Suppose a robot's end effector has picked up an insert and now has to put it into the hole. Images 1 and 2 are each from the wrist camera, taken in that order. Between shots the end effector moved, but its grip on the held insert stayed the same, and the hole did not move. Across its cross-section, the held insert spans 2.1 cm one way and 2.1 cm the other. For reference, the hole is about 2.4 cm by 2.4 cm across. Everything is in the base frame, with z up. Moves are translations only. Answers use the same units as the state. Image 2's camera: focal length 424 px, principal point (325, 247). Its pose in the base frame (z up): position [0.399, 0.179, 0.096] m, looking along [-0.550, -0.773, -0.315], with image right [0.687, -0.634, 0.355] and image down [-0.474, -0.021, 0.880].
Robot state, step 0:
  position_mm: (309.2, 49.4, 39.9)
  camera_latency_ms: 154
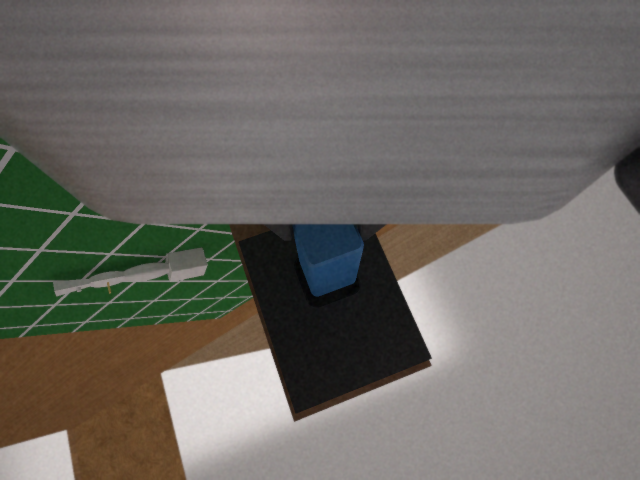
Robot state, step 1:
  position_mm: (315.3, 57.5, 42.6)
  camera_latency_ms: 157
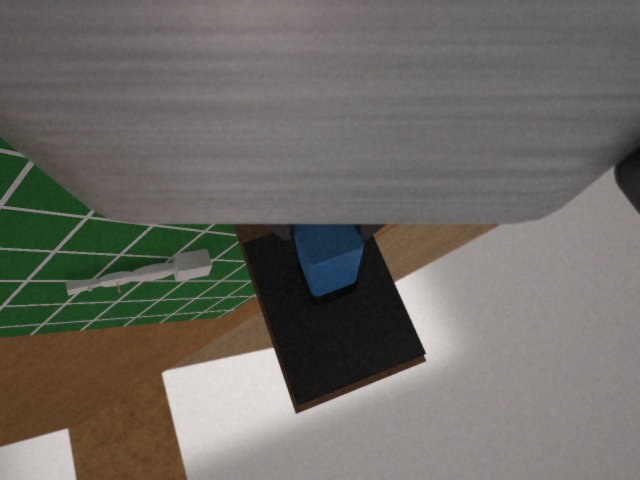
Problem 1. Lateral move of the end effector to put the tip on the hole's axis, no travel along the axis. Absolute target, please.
(315.4, 57.4, 42.2)
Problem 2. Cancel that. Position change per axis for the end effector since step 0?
(6.1, 8.1, 2.7)
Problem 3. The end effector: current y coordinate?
57.5 mm
